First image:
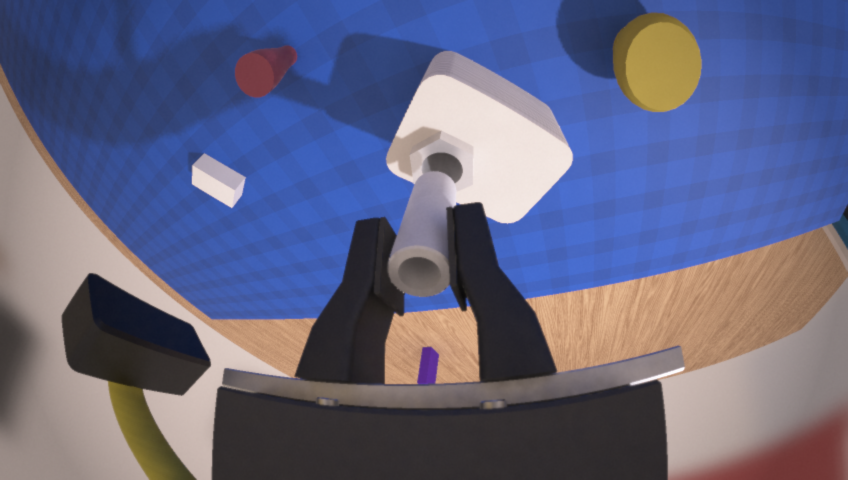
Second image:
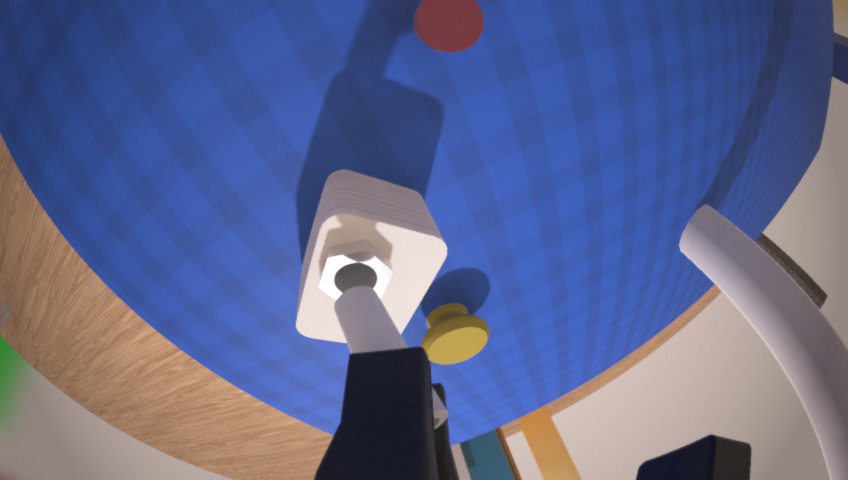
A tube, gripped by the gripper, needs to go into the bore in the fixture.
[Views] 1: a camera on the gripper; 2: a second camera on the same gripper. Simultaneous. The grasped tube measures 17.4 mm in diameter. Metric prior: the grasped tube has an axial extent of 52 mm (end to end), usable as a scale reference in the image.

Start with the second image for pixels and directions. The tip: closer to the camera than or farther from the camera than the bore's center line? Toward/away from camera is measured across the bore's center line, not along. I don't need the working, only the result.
closer
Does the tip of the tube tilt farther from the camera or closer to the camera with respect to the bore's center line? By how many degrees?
0°
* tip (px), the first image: [434, 191]
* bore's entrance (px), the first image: [442, 170]
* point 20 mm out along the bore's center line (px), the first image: [437, 198]
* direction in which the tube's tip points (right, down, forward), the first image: [0.11, -0.55, 0.83]
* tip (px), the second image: [356, 303]
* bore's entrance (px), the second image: [355, 280]
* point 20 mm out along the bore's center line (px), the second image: [359, 316]
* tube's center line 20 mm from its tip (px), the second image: [376, 344]
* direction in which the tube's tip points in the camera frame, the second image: [-0.46, -0.53, 0.71]
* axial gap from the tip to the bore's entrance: 15 mm
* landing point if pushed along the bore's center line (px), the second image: [354, 277]
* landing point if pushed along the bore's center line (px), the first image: [438, 170]
